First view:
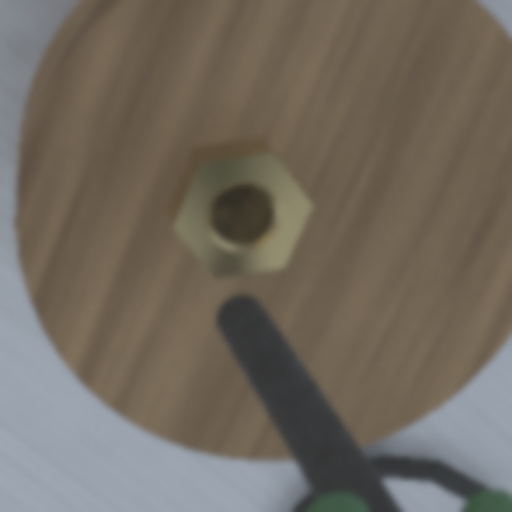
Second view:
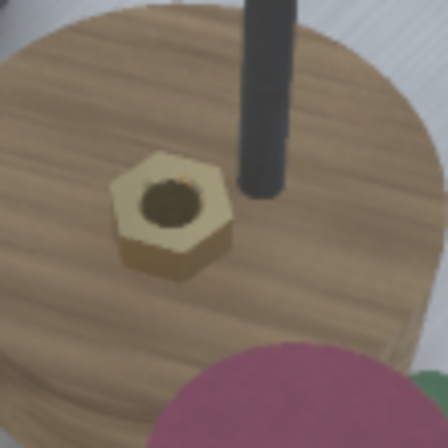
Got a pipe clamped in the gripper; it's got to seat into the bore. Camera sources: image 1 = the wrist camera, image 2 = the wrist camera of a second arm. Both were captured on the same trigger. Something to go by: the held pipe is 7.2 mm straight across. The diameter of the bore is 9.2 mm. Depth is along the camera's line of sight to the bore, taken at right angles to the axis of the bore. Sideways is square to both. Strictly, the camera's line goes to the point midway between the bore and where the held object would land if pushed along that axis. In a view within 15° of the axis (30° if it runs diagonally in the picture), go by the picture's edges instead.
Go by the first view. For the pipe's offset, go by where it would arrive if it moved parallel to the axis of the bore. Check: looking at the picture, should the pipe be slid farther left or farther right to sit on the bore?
Farther right
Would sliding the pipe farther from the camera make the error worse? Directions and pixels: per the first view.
Yes
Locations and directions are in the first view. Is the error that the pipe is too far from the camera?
Yes
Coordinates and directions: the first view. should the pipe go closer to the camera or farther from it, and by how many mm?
closer to the camera, 12 mm
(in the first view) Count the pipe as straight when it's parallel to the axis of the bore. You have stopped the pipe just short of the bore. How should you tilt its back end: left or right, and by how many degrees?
Left, 6°
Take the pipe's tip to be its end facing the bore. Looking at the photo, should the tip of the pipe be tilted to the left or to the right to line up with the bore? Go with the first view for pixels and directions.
To the right.
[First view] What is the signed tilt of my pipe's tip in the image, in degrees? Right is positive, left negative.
-6°
